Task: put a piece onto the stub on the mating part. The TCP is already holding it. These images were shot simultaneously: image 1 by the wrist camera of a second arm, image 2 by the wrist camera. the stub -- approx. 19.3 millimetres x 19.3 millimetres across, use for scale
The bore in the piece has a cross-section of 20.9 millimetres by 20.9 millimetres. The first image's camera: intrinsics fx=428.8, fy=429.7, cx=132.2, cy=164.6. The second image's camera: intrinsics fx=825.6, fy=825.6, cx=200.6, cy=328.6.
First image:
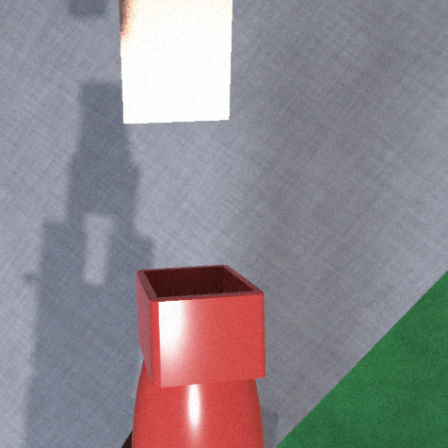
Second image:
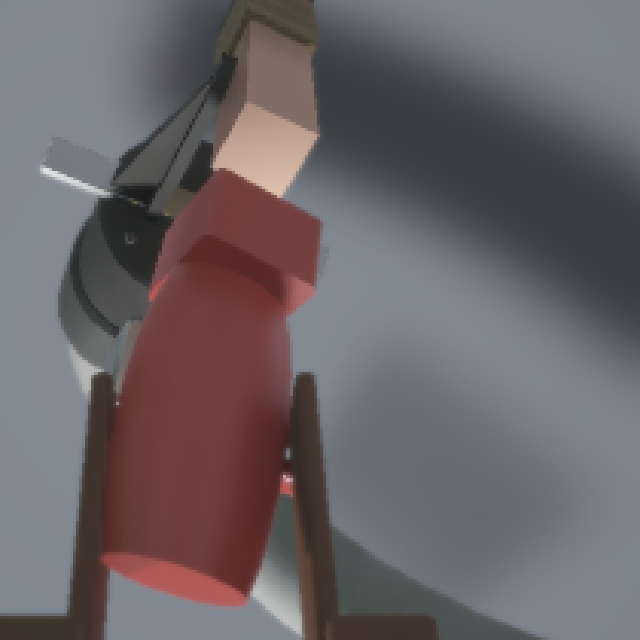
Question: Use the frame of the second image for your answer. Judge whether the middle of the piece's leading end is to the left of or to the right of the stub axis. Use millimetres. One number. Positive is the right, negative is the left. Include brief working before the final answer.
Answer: Leading end at (242, 228), stub at (264, 151)
Gap along the axis ≈ 39.5 mm
Pushed straight on, it lands at (246, 143)
Its miss has a component of 18.3 px to the left
Scale that way ≈ 4.13 px/mm
Offset = 18.3 / 4.13 = 4.4 mm
Answer: -4.4
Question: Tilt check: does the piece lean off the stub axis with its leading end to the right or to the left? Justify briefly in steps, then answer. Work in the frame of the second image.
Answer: Leading end at (242, 228)
50 mm back along its center line: (201, 440)
If it were straight, that would be at (234, 395)
The difference has a component of 33.0 px to the left
At about 6.13 px/mm, that's 33.0 / 6.13 = 5.4 mm
Its back end leans asin(5.4 / 50) = 6° that way, so its leading end points to the right
Answer: Right
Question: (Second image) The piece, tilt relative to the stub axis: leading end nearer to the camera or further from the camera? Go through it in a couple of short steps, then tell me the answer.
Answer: Leading end at (242, 228)
50 mm back along its center line: (201, 440)
If it were straight, that would be at (234, 395)
The difference has a component of 54.9 px further from the camera
At about 4.4 px/mm, that's 54.9 / 4.4 = 12.5 mm
Its back end leans asin(12.5 / 50) = 14° that way, so its leading end points nearer to the camera
Answer: Nearer
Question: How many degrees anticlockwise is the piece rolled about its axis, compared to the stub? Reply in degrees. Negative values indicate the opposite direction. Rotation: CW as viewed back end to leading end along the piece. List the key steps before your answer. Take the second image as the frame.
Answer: Across its leading end, its midline runs from (190, 201) to (291, 254)
Matched to the stub, that would run from (187, 205) to (294, 251)
So it's rolled about 6° clockwise
Answer: -6
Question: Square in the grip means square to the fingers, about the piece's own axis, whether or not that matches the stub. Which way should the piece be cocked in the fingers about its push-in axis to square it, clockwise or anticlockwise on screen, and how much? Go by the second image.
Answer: anticlockwise, 29°
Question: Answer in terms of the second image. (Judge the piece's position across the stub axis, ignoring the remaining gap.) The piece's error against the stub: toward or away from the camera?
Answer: Toward
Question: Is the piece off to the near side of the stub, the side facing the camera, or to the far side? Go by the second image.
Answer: near
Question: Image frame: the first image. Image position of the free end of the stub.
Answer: (170, 112)
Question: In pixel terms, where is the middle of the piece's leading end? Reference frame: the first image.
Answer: (193, 280)
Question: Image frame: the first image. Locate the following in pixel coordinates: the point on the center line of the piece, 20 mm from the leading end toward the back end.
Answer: (196, 365)
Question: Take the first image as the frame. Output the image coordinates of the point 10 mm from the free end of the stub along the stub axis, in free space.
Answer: (171, 159)
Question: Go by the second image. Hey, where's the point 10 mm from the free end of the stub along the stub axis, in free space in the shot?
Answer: (264, 171)
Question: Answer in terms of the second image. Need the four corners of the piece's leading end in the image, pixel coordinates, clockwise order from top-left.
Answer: (220, 163), (326, 222), (260, 283), (162, 234)
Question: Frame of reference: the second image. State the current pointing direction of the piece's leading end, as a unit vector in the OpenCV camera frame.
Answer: [0.17, -0.79, 0.59]
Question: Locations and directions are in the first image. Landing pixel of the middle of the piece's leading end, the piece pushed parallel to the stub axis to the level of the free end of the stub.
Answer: (194, 111)
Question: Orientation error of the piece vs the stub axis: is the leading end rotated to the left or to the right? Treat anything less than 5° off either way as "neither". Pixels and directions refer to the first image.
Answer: neither
